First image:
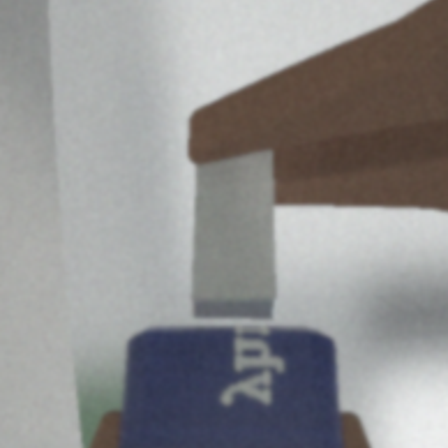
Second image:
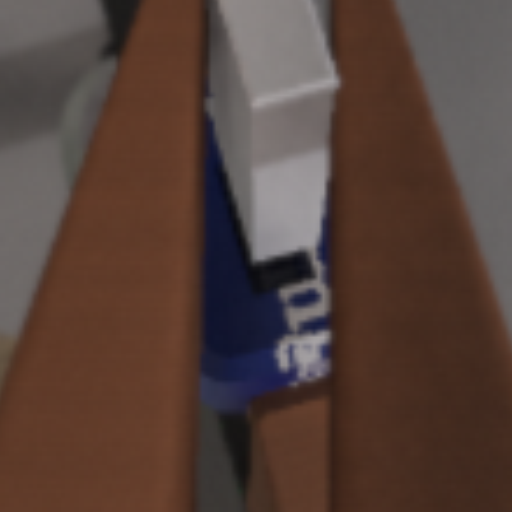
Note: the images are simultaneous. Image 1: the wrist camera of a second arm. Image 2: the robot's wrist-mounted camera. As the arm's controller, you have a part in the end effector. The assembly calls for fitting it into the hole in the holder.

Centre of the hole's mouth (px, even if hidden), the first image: (239, 356)
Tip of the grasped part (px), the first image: (234, 310)
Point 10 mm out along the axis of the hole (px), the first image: (239, 291)
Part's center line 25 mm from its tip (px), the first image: (234, 170)
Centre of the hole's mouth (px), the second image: (265, 221)
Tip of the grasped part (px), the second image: (265, 186)
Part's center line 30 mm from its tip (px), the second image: (266, 36)
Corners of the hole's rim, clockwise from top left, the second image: (214, 165), (276, 147), (317, 278), (253, 296)
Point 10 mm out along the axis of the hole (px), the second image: (265, 184)
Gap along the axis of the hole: 7.1 mm
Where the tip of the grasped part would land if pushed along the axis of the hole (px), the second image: (265, 212)
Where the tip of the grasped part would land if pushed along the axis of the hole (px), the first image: (233, 357)

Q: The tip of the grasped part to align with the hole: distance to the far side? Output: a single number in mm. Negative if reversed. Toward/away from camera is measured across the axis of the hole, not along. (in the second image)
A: -0.8

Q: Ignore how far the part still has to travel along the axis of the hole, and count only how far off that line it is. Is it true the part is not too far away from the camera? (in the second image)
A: No

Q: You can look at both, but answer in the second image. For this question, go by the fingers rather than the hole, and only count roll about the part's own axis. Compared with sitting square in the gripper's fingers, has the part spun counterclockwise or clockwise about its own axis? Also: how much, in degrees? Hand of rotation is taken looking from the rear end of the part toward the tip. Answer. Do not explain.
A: Counterclockwise, 17°

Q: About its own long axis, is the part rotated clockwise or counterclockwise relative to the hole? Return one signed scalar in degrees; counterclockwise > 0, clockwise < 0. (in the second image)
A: 0

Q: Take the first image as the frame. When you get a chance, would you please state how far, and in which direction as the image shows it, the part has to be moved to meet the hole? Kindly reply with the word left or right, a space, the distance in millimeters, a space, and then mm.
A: right 0.7 mm
